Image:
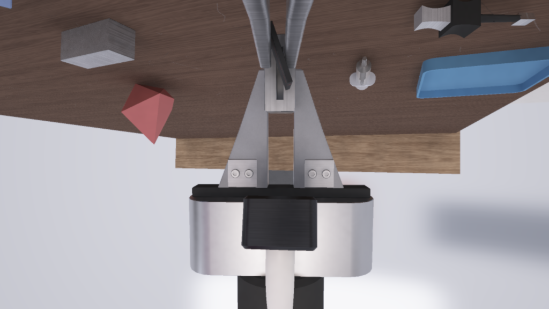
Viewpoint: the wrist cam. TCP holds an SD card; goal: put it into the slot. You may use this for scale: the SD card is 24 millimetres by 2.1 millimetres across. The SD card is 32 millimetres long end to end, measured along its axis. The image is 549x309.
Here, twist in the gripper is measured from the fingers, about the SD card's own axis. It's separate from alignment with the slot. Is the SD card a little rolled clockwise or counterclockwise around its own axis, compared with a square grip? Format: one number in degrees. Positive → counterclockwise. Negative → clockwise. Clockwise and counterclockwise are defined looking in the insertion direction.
19
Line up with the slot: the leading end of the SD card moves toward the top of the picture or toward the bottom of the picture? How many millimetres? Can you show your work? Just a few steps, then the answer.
Leading end at (279, 66), slot at (279, 73)
Gap along the axis ≈ 0.3 mm
Pushed straight in, it lands at (279, 66)
Its miss has a component of 7.1 px toward the top of the picture
Scale that way ≈ 2.1 px/mm
Offset = 7.1 / 2.1 = 3.4 mm
=> down, 3.4 mm
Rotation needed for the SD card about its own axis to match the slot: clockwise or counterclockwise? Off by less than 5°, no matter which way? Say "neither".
clockwise
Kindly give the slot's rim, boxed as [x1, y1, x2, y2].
[276, 46, 283, 99]
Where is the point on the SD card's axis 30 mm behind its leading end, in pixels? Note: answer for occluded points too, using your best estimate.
(280, 53)
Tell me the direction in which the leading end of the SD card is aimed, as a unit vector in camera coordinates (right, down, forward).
[0.00, -0.12, 0.99]
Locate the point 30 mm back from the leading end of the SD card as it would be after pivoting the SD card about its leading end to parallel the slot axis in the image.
(278, 53)
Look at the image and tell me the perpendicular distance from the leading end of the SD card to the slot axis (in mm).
3.4 mm
